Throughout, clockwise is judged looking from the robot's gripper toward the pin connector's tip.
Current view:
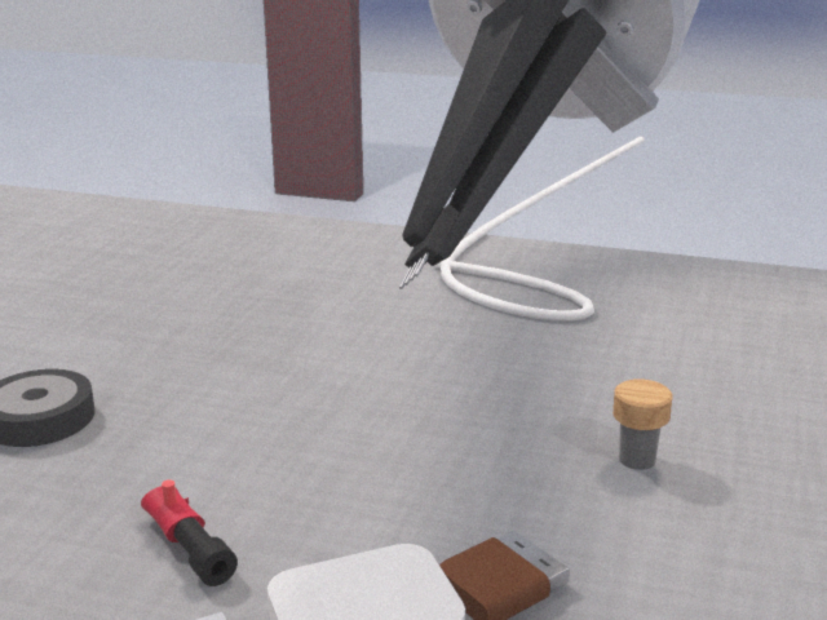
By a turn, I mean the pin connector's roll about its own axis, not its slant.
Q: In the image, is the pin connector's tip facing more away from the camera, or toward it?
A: Toward
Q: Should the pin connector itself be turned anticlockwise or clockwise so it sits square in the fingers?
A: Anticlockwise
